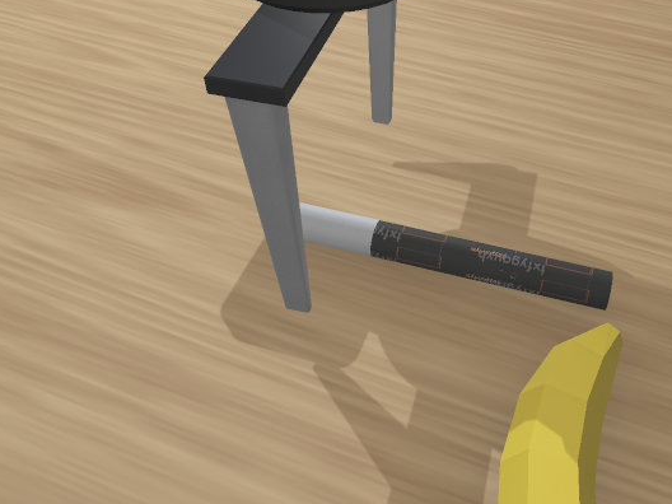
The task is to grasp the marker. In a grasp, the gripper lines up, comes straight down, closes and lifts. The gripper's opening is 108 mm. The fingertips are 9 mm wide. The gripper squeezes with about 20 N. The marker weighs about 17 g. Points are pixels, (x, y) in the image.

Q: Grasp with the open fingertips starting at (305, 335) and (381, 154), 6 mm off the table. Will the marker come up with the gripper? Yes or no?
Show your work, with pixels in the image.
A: Way in: clear.
The fingers overlap it by 10 mm from their tips.
Width at the pads: 16 mm
Once gripped, the pads press on it head-on.
Weight: about 17 g
Center of mass: (442, 253), 43 mm horizontally from the middle of where it's gripped
The pads can hold that.
Answer: Yes
